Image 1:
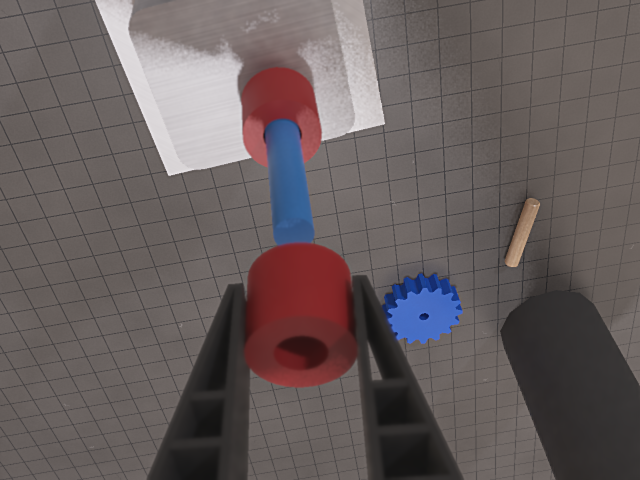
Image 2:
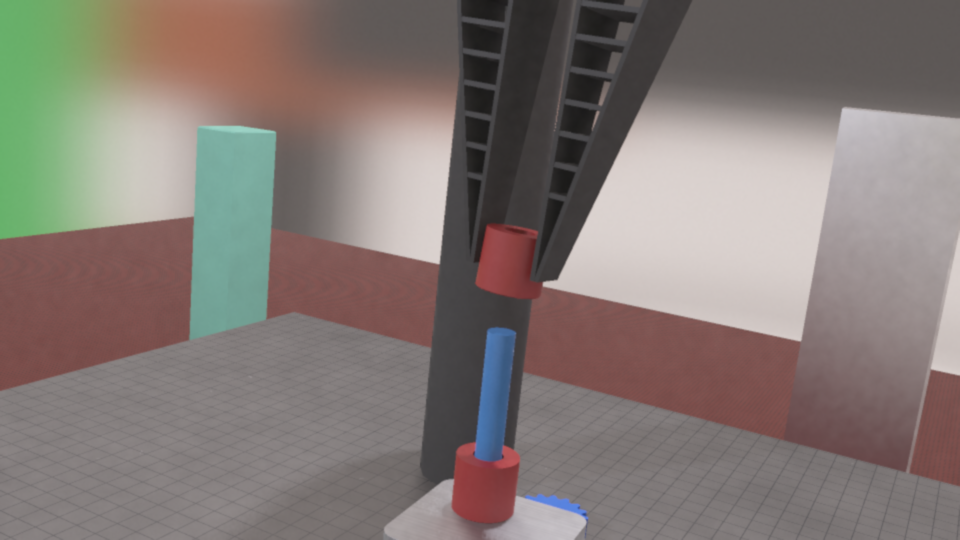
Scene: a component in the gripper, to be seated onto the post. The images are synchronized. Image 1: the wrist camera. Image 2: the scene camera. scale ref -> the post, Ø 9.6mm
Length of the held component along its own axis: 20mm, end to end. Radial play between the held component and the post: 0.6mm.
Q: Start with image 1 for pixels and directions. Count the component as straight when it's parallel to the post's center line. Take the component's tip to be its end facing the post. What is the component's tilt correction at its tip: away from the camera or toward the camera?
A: The tip needs 4° away from the camera.

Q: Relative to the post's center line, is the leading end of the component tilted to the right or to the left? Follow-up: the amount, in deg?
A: Right, 4°

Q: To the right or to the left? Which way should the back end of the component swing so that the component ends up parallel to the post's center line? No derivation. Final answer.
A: Right

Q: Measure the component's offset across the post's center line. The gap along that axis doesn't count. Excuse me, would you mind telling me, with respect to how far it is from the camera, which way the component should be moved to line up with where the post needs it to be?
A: Nearer the camera

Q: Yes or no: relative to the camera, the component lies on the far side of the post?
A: Yes

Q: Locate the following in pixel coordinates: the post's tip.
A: (294, 234)

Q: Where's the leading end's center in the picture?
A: (299, 279)

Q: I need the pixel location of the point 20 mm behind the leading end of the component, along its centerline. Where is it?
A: (301, 352)

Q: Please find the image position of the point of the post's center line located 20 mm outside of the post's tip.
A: (300, 292)

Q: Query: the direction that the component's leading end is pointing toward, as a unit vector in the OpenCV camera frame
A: [-0.04, -0.68, 0.73]

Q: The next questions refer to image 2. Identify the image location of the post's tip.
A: (501, 331)

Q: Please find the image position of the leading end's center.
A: (507, 290)

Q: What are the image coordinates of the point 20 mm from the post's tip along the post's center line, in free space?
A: (507, 274)

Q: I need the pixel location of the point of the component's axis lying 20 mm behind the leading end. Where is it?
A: (519, 232)

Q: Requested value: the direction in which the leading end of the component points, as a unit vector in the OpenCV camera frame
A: [-0.19, 0.96, 0.18]

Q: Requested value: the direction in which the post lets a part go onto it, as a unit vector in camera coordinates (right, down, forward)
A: [-0.10, 0.97, 0.21]

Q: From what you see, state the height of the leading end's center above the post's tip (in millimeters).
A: 14.4 mm

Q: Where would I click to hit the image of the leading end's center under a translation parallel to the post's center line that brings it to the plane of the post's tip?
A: (503, 331)

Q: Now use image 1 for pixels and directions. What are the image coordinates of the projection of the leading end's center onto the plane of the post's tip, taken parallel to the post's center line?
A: (294, 238)
